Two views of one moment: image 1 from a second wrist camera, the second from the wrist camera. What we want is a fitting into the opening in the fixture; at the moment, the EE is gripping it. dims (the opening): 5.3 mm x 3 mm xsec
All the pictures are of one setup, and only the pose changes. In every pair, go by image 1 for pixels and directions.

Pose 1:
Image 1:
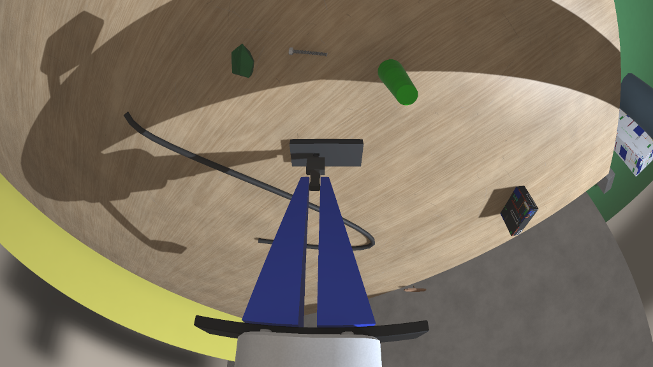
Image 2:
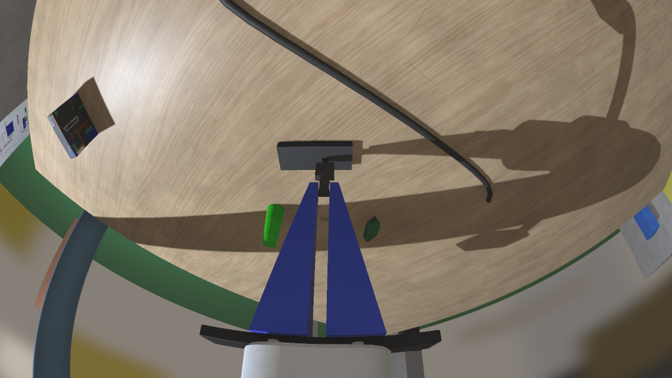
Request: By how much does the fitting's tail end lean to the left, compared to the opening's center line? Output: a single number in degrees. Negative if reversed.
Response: 0

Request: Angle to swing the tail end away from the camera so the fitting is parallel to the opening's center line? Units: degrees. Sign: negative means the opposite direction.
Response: 0

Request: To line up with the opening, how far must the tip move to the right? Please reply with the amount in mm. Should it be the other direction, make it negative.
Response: 0.0

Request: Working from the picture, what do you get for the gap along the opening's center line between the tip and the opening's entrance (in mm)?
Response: 1.7

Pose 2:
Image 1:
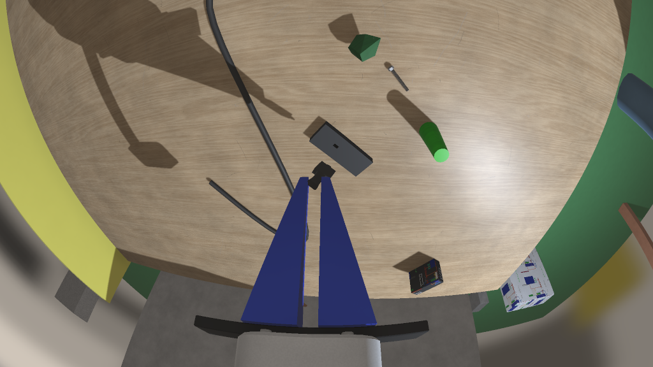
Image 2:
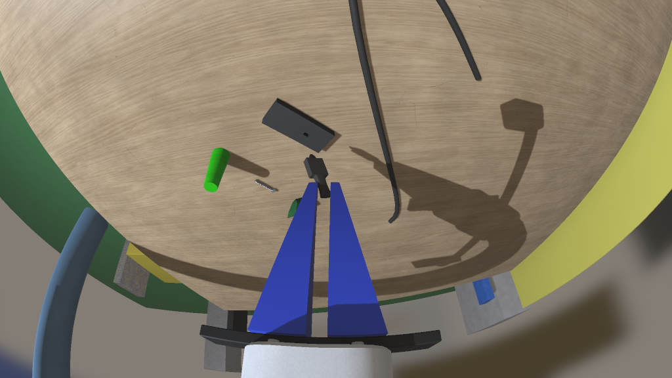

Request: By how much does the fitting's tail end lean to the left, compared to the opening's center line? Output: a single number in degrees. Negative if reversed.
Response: 15

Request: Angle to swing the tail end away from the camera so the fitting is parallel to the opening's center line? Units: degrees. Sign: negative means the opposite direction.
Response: 12

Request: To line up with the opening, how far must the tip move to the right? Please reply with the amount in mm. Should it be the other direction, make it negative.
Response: 3.4

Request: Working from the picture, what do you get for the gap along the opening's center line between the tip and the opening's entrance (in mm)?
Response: 29.4

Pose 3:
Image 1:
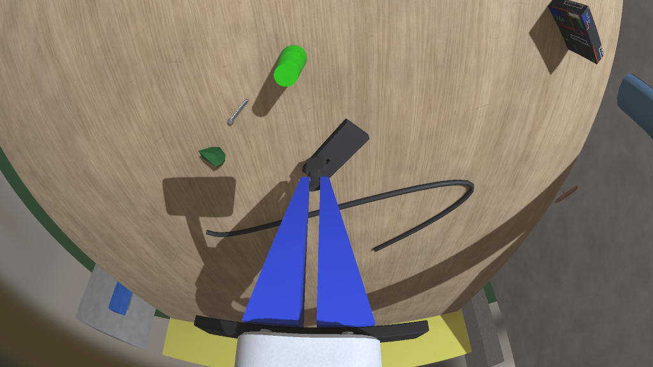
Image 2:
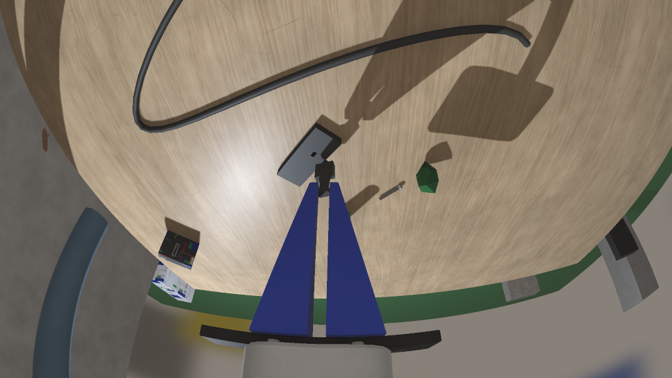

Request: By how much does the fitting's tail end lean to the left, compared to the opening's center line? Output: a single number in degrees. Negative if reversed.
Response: 1

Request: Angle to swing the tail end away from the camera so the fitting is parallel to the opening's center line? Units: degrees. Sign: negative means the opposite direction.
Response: -2

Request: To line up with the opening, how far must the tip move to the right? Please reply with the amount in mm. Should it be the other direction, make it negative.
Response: 9.1

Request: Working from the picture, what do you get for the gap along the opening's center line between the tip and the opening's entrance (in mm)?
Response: 0.2

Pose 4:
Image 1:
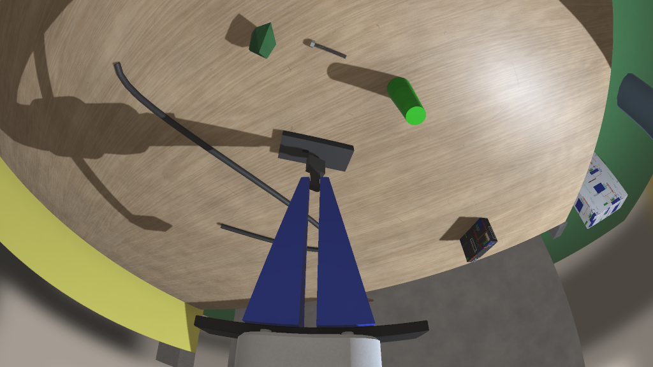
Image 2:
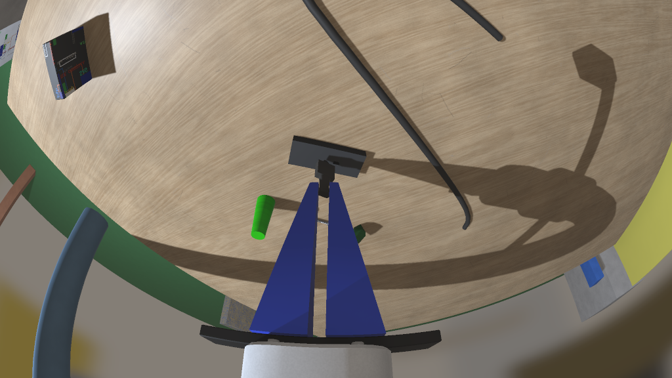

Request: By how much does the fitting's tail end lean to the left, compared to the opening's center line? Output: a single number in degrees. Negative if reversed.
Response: 0

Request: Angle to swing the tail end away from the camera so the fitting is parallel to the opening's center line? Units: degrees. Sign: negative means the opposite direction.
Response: 0

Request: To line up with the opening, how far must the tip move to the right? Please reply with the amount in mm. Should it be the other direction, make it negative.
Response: -9.1

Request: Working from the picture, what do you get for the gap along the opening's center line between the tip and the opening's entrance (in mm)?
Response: 1.7
